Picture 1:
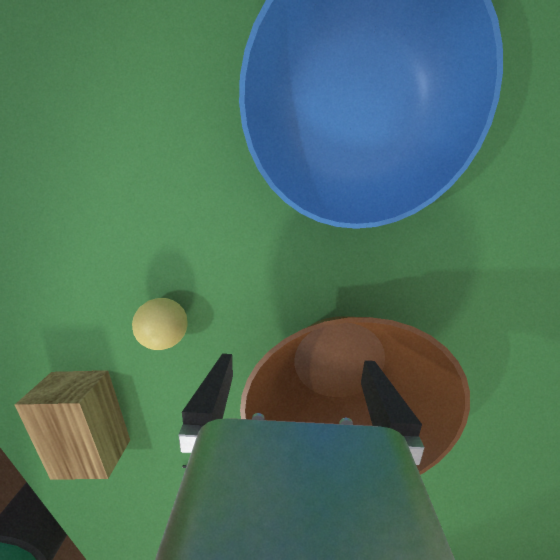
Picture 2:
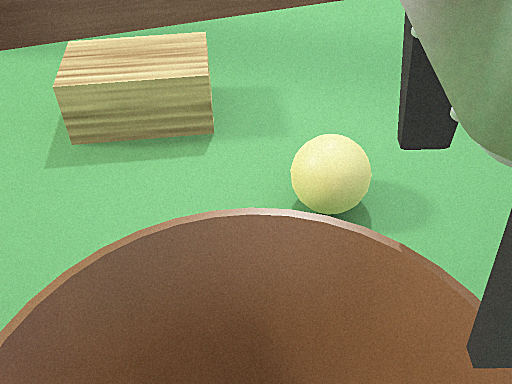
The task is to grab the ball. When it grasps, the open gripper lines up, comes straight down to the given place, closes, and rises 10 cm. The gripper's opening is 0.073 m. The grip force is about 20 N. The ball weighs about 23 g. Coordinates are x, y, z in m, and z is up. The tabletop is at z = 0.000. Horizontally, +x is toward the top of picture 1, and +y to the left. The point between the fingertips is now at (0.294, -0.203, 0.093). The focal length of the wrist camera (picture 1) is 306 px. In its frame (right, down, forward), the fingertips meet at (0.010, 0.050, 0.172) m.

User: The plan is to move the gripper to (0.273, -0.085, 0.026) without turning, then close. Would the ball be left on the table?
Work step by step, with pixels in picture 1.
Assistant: Open fingertips: (103, 331) and (193, 335)
Their height above the table: 0.026 m
Way in: clear.
The fingers overlap it by 0.016 m from their tips.
Width at the pads: 0.039 m
Once gripped, the pads press on it about 10° from head-on.
Weight: about 23 g
Center of mass: (160, 323), 0.006 m horizontally from the middle of where it's gripped
The pads can hold that.
Answer: No
